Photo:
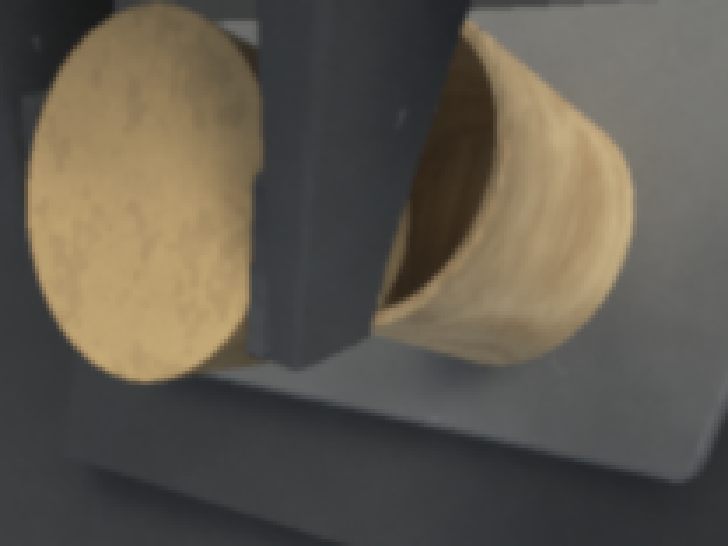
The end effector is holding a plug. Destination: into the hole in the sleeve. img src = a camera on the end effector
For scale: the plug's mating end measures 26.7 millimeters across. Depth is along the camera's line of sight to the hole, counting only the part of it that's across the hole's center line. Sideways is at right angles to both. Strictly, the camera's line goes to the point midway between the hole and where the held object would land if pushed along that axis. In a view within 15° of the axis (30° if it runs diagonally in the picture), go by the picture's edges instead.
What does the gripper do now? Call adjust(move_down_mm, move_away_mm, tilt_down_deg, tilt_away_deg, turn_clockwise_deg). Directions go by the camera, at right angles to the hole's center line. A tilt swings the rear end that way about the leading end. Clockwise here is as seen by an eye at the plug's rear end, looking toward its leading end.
adjust(-7.7, -3.0, -4, 8, 0)
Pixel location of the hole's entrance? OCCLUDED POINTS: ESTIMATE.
[378, 175]
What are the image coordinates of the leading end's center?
[314, 236]
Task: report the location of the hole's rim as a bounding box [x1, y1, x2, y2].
[278, 19, 497, 315]
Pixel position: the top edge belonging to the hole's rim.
[438, 21]
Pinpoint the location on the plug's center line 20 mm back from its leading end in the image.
[218, 220]
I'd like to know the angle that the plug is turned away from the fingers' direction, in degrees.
71
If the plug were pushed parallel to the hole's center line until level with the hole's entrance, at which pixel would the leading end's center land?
[329, 242]
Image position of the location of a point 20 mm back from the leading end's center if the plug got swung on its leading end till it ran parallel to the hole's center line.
[202, 194]
